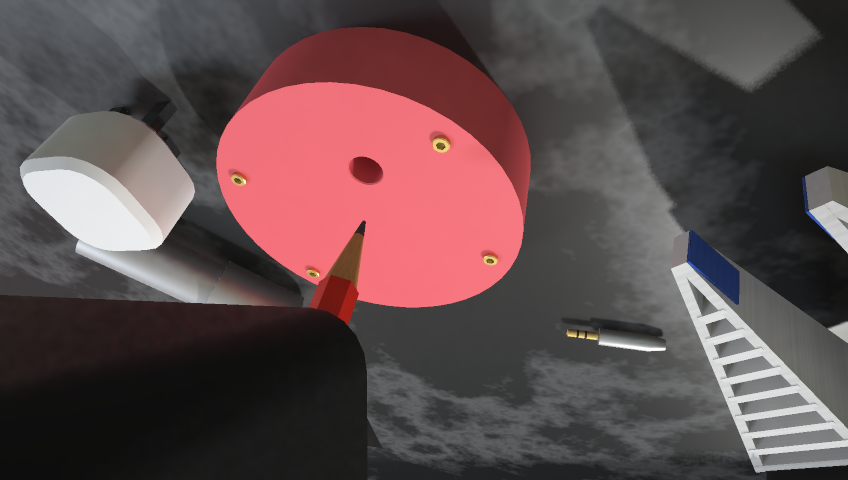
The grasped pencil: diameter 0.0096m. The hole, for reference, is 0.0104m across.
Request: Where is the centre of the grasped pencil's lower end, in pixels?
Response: (364, 221)
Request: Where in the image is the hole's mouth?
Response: (365, 171)
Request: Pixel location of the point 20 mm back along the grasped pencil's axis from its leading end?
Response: (340, 283)
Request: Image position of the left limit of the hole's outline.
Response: (348, 164)
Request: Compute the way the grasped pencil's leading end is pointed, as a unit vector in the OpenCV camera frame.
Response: [0.20, -0.75, 0.63]
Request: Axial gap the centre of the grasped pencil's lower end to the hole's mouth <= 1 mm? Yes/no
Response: No
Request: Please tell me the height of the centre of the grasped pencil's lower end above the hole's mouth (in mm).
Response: 24.4 mm
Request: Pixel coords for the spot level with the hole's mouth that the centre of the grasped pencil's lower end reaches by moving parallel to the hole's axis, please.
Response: (387, 159)
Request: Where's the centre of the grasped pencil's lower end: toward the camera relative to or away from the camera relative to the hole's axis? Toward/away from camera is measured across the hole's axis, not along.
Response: Toward
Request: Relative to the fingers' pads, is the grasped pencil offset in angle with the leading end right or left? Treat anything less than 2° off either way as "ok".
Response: ok
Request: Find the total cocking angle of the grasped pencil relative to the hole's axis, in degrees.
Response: 0°
